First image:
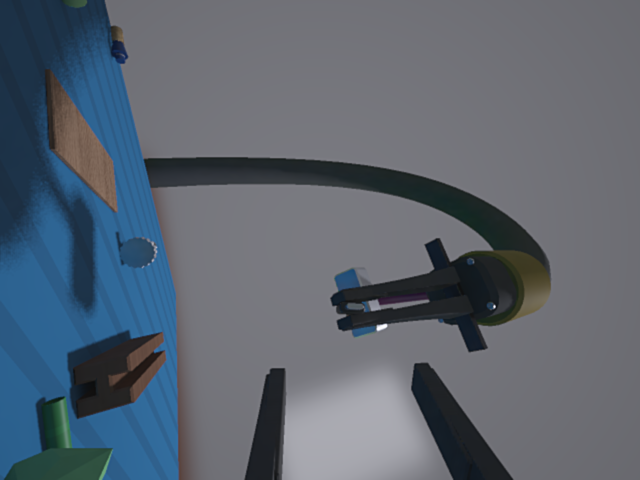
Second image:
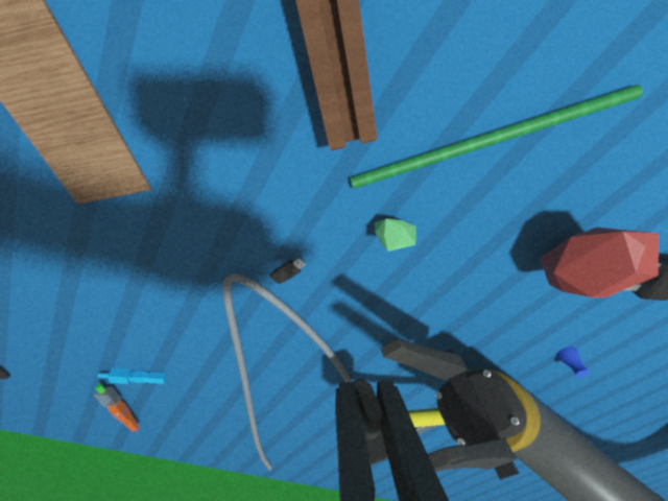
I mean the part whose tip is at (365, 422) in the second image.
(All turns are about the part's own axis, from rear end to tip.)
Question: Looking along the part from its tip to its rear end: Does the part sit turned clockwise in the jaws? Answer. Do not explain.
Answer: yes
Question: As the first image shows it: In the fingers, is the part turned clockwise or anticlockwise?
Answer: clockwise
